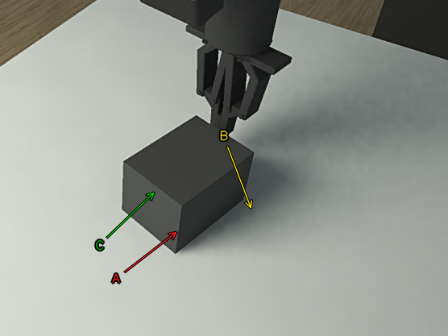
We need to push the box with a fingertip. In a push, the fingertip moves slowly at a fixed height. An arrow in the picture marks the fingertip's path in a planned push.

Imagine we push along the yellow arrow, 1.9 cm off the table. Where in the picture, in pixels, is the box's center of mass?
(186, 181)

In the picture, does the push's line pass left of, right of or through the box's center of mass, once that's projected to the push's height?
Right of it

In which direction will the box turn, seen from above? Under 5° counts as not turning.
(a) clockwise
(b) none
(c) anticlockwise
a
